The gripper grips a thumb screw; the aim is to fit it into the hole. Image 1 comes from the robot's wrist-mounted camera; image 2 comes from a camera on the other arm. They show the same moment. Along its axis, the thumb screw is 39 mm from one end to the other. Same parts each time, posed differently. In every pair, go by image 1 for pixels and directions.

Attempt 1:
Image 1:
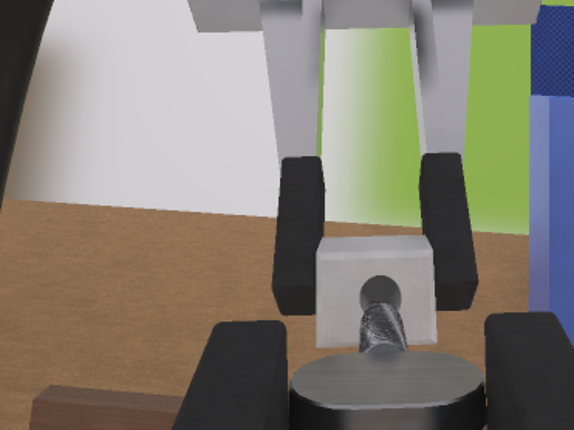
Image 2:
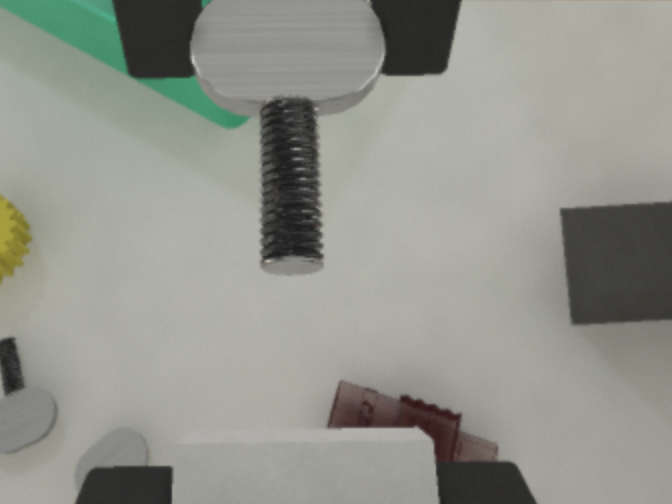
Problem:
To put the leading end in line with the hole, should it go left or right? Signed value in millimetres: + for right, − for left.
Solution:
0.2
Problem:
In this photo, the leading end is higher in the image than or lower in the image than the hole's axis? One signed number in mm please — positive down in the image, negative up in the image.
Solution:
0.2
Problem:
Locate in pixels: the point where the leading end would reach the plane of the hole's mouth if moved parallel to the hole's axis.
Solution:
(379, 299)

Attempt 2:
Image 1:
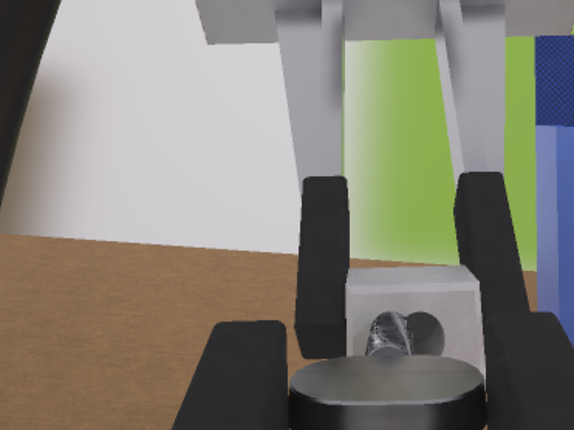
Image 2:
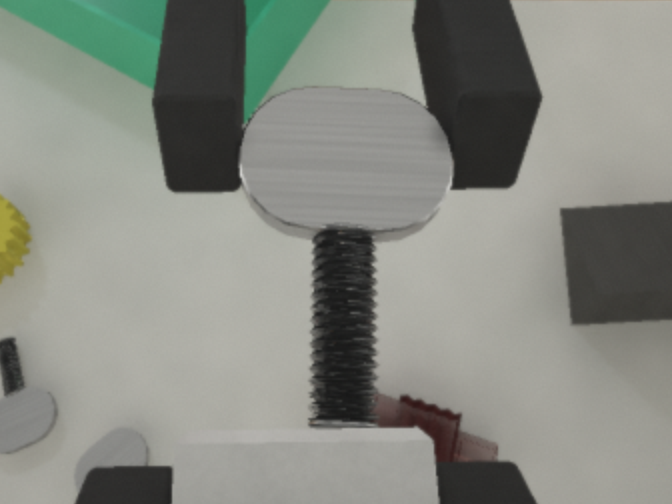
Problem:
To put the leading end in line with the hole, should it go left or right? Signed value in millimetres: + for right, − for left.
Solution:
5.4
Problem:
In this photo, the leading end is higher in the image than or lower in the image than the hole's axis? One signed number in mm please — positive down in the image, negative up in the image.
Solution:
-0.8
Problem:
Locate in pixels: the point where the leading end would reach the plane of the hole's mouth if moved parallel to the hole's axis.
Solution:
(390, 333)
